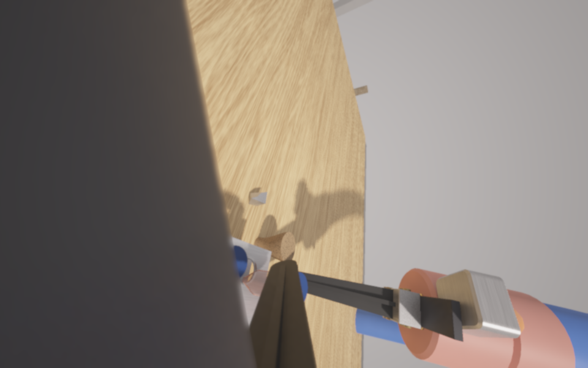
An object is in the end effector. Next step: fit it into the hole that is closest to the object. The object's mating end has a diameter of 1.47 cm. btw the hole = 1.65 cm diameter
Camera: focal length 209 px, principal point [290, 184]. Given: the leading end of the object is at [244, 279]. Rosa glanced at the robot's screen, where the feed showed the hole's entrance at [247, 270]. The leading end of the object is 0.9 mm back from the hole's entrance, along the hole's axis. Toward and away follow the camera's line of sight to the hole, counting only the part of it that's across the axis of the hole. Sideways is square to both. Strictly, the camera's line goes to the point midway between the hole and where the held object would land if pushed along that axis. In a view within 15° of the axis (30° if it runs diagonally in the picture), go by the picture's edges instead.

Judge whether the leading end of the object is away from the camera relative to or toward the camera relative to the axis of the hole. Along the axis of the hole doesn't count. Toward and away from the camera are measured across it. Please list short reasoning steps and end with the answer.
Tip at [244, 279], hole at [247, 270]
Gap along the axis ≈ 0.9 mm
Pushed straight in, it lands at [243, 279]
Its miss has a component of 1.7 px toward the camera
Scale that way ≈ 1.11 px/mm
Offset = 1.7 / 1.11 = 1.5 mm
So: toward
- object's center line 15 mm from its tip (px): [259, 282]
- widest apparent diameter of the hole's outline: 26 px
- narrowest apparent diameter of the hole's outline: 18 px
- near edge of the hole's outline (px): [237, 269]
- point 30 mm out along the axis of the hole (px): [279, 274]
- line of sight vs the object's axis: 41 degrees
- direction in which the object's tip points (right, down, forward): [-0.78, 0.16, 0.61]
